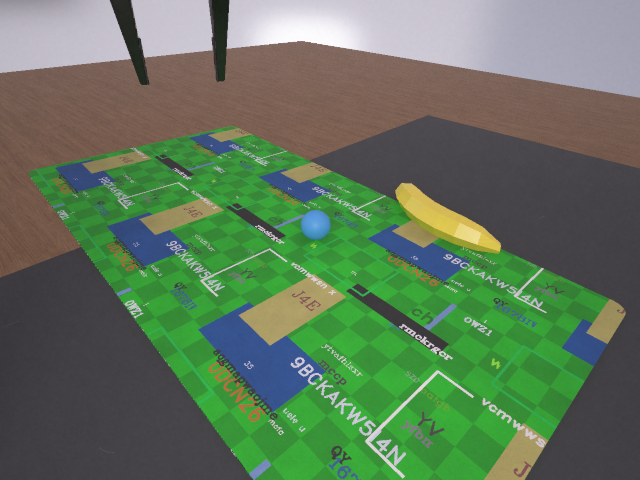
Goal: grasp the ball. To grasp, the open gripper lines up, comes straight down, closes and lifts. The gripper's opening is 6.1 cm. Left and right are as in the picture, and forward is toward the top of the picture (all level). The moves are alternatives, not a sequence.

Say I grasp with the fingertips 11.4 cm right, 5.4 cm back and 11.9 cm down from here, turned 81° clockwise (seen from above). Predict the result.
A finger catches its edge, and pushes it aside.

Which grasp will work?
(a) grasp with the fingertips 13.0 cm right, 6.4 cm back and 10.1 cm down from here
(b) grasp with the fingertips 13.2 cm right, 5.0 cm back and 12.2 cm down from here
(b)

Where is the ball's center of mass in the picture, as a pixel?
(315, 225)

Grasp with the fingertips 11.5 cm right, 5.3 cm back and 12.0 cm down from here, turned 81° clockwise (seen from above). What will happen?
A finger catches its edge, and pushes it aside.

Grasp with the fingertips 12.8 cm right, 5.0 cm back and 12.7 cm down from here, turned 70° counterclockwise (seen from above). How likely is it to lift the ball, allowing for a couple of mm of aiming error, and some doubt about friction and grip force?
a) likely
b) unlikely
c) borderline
a

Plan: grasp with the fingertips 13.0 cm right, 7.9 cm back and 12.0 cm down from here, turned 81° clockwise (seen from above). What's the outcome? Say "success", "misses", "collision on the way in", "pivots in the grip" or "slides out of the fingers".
collision on the way in
